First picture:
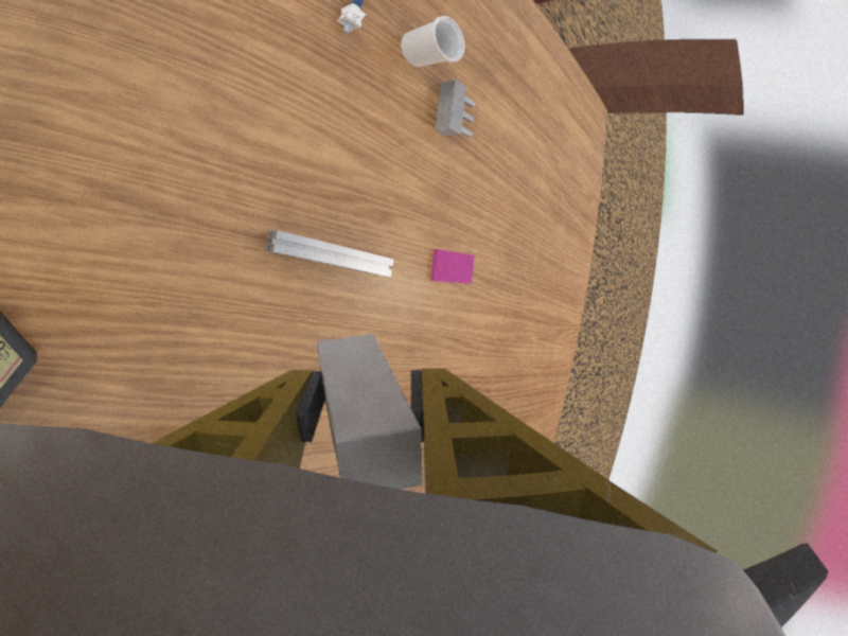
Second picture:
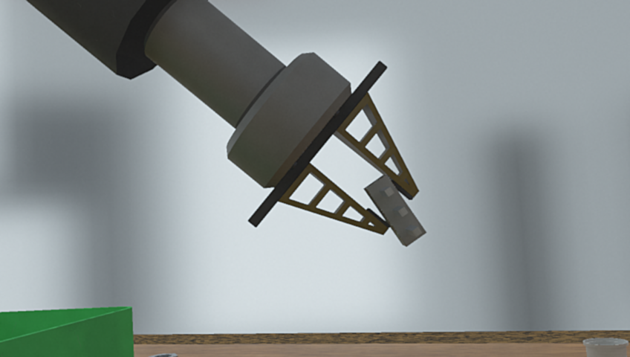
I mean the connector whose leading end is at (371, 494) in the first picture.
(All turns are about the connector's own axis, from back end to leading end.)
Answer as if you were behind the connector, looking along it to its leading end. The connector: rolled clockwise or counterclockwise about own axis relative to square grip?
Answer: counterclockwise

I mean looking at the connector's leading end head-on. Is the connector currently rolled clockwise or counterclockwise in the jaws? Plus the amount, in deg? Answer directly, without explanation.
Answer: clockwise, 16 deg

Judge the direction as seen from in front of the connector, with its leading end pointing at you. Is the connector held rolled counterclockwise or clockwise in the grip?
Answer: clockwise
